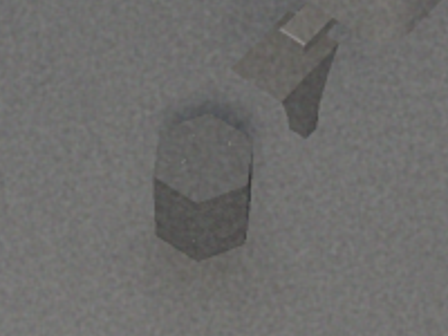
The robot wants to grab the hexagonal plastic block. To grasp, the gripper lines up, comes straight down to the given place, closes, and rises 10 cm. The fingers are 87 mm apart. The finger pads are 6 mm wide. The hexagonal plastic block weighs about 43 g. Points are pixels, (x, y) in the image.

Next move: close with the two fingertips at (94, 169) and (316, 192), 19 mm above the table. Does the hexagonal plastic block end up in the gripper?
Yes
